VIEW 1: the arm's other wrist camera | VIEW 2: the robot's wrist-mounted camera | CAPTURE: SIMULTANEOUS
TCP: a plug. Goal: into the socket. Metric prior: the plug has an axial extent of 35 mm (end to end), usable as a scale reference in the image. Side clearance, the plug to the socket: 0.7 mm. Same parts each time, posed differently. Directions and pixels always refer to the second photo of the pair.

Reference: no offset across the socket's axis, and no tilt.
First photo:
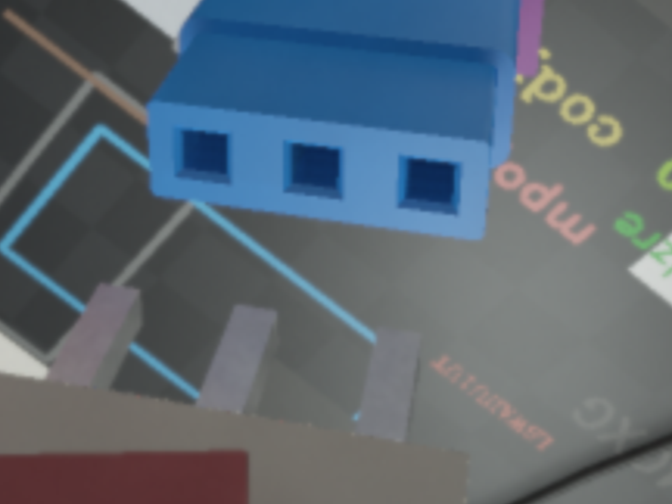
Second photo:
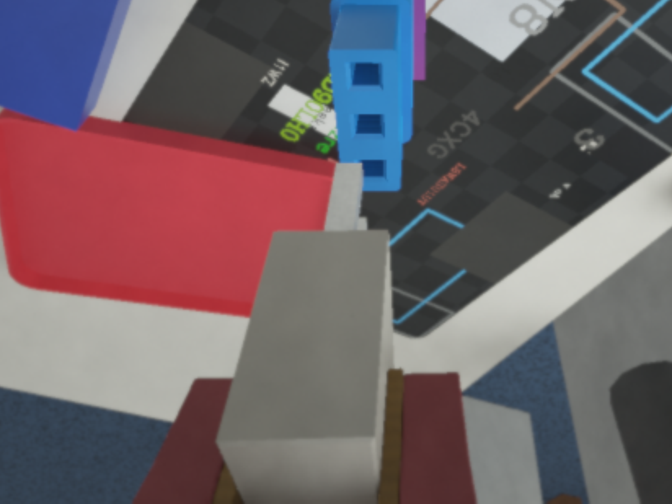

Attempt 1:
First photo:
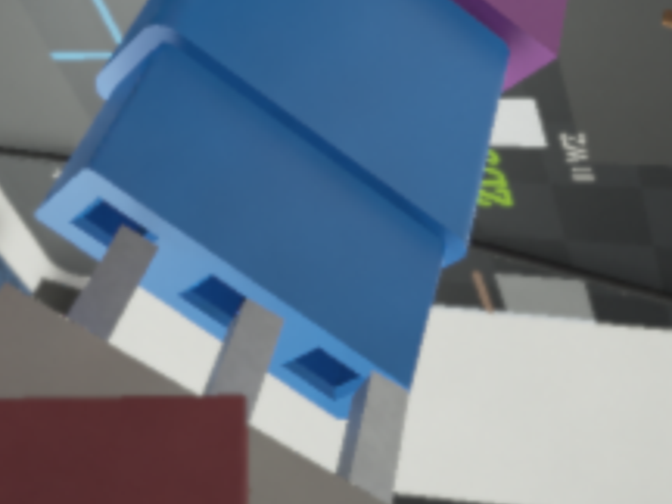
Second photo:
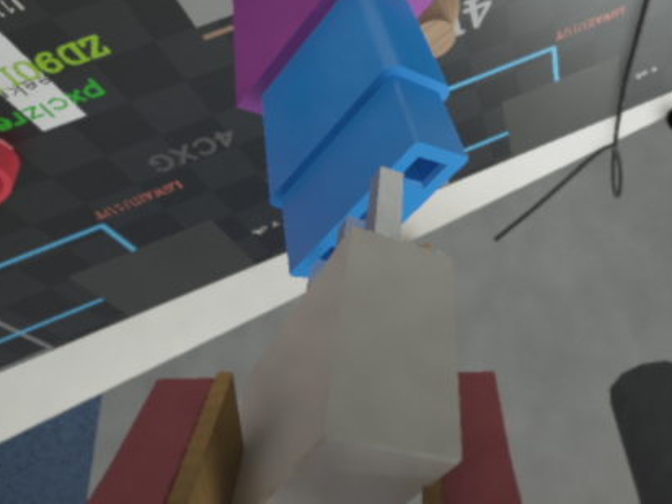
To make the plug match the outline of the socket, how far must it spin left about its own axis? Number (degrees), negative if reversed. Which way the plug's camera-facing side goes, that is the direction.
-12

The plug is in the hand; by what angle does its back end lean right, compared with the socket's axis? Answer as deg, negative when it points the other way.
-16

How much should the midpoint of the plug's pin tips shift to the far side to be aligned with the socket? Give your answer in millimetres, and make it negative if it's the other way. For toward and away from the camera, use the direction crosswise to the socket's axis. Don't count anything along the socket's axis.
5.3
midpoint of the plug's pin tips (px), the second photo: (353, 225)

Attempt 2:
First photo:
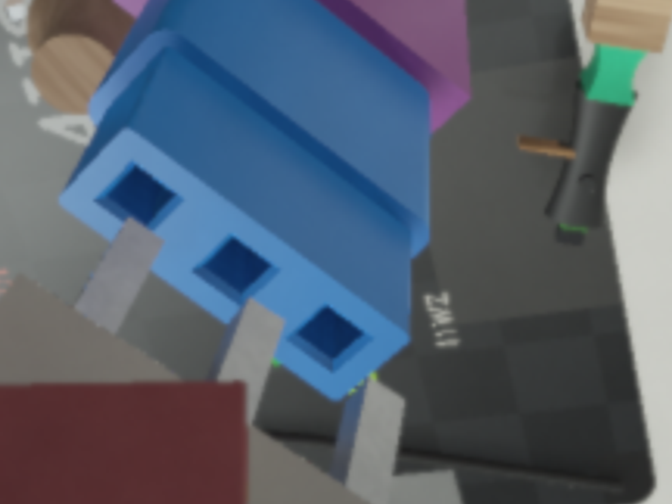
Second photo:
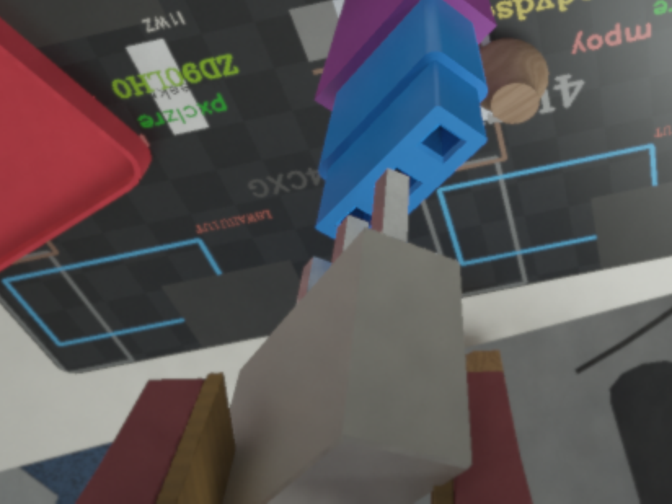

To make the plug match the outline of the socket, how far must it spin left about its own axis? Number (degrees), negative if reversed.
-8

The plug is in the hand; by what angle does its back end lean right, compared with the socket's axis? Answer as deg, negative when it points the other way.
0

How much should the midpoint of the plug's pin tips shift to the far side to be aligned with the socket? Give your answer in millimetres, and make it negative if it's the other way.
3.6
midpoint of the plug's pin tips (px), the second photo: (353, 225)

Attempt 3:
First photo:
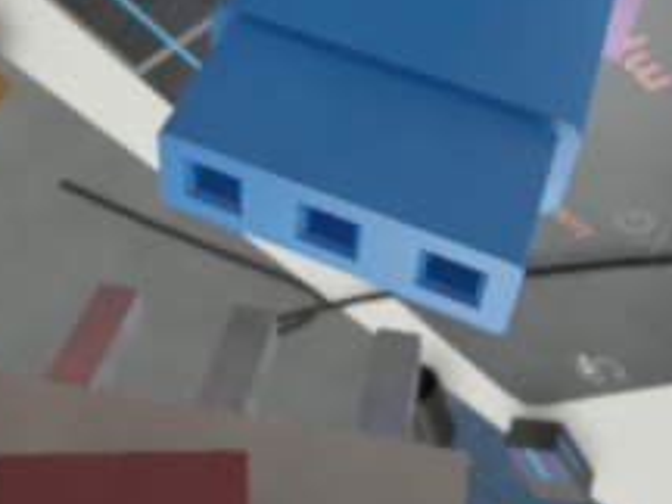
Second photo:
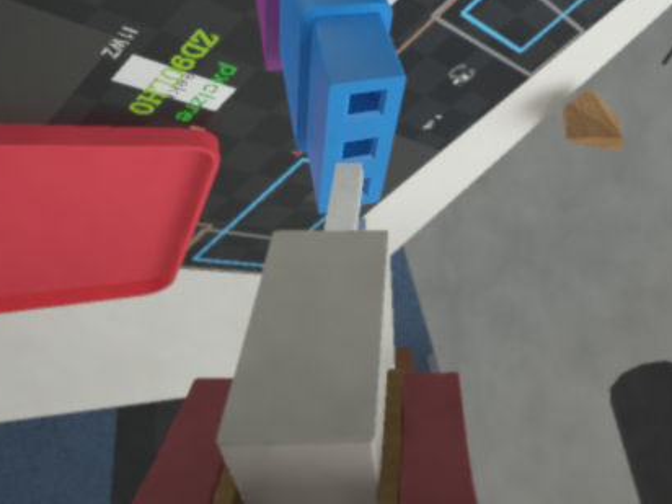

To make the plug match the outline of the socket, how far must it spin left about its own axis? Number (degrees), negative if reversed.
-8

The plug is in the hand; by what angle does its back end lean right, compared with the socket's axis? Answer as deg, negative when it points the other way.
-17

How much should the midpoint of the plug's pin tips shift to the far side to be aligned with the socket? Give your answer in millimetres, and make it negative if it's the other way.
-1.1
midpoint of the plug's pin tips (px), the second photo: (355, 225)
